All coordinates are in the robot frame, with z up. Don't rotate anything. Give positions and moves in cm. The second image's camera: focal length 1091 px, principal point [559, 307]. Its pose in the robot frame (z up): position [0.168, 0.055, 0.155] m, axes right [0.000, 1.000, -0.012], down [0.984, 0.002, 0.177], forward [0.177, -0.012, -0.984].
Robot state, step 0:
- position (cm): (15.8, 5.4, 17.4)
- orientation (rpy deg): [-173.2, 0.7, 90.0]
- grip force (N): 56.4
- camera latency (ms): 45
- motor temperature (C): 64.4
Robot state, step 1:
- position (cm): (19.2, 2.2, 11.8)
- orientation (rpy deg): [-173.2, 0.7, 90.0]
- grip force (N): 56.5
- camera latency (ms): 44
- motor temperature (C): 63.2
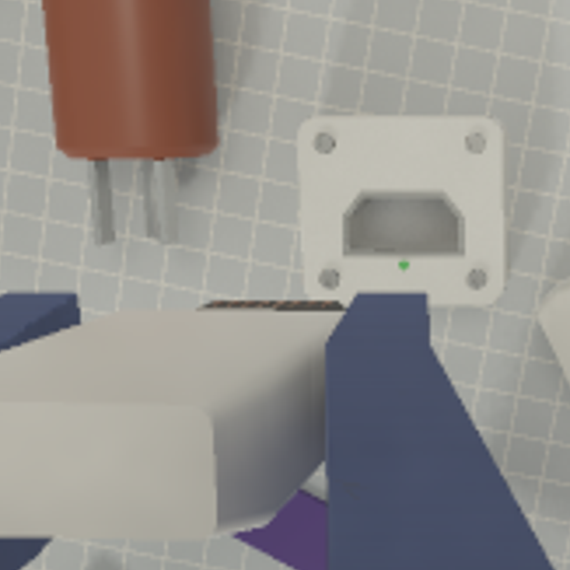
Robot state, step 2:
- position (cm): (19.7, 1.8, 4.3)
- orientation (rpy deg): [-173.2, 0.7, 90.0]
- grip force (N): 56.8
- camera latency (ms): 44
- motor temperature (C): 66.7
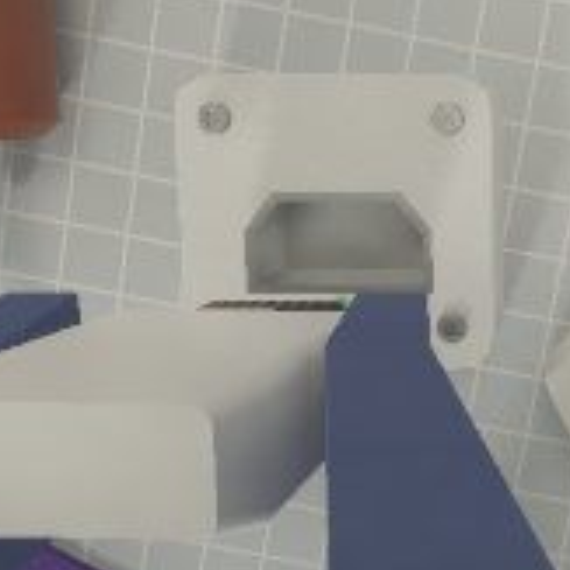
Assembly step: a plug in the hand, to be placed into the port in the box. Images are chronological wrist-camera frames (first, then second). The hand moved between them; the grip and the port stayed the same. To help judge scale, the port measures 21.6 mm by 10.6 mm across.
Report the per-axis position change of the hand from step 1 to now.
(0.5, -0.4, -7.5)
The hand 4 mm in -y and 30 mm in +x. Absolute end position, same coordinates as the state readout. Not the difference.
(22.7, 1.4, 4.3)
